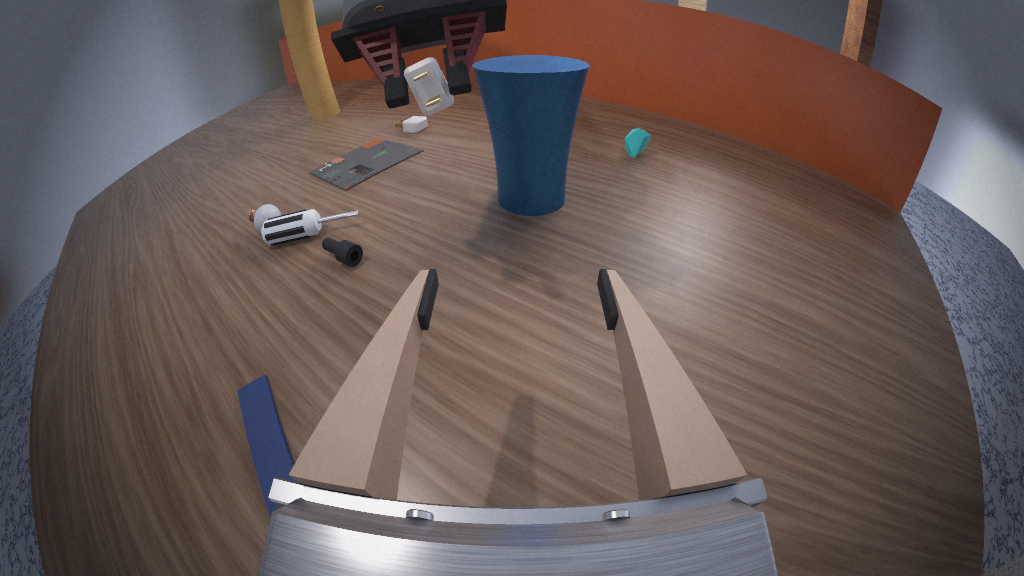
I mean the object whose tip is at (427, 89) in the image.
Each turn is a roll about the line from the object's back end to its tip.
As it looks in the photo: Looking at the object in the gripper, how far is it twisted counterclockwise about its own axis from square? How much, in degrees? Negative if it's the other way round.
15
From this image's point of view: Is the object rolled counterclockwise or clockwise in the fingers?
counterclockwise
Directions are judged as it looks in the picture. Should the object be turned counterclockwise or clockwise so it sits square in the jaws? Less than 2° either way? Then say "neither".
clockwise
